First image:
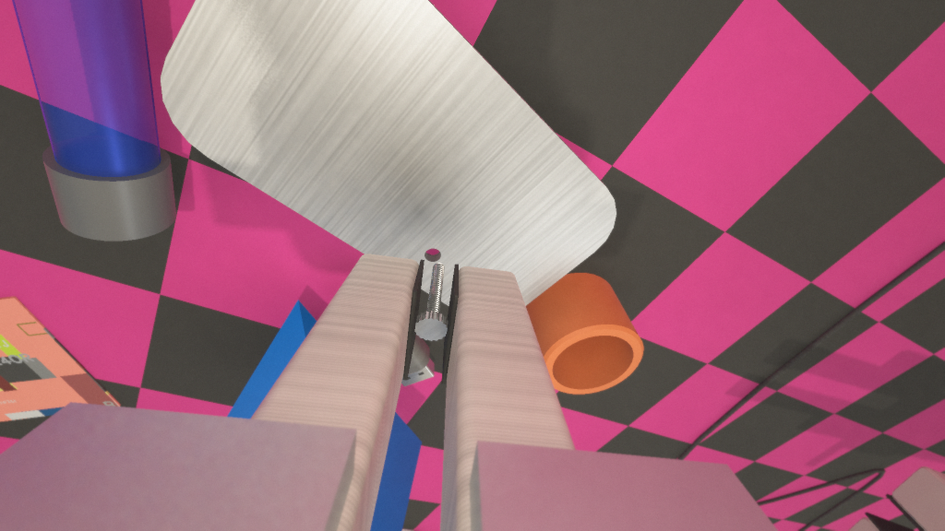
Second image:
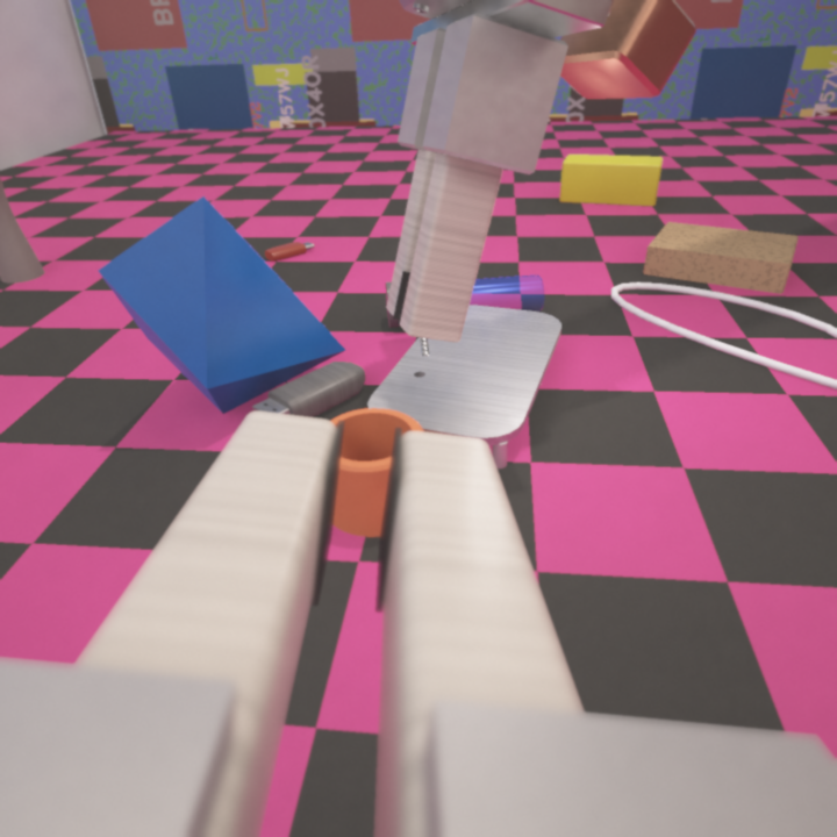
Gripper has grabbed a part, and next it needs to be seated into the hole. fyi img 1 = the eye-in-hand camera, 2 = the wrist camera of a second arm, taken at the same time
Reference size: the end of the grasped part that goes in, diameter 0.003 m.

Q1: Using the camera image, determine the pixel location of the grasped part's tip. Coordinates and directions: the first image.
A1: x=438, y=267
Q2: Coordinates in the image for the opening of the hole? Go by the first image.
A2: x=432, y=255
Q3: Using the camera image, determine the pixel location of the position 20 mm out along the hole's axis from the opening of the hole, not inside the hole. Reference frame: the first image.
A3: x=435, y=306
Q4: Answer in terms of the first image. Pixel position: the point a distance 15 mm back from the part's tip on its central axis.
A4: x=433, y=311
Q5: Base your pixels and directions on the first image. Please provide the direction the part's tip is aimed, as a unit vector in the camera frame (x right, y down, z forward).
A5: [0.02, -0.63, 0.77]
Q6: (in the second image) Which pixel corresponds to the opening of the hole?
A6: x=419, y=374
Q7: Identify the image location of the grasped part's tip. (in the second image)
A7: x=425, y=355
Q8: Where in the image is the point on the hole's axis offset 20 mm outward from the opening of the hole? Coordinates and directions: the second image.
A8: x=417, y=325
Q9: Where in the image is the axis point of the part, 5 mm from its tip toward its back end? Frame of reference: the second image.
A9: x=424, y=342
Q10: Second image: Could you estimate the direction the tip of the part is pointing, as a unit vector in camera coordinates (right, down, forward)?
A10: [0.13, 0.88, 0.46]
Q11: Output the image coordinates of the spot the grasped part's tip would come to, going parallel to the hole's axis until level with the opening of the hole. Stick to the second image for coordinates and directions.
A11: x=426, y=374
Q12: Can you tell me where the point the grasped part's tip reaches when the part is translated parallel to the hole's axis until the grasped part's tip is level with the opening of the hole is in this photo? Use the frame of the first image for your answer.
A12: x=437, y=248
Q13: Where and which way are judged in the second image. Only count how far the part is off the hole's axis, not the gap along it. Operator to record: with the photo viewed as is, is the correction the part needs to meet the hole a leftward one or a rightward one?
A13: Leftward
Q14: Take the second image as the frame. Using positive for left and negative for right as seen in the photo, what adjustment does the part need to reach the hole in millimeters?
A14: +2.6 mm
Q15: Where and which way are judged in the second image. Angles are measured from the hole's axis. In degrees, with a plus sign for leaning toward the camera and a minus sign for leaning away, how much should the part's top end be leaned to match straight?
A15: +5°
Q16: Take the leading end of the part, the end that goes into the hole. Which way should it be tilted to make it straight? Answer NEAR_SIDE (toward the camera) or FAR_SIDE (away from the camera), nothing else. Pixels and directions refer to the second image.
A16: FAR_SIDE
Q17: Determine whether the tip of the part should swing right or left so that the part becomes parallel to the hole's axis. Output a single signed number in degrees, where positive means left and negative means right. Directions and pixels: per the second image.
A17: 5
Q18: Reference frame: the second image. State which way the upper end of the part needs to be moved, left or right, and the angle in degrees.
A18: Right, 5 degrees
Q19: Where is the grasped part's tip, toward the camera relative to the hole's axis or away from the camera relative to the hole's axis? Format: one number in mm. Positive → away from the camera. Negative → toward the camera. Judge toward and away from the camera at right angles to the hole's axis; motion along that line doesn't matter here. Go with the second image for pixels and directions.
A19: -0.4
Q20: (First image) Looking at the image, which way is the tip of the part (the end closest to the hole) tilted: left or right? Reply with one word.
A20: right
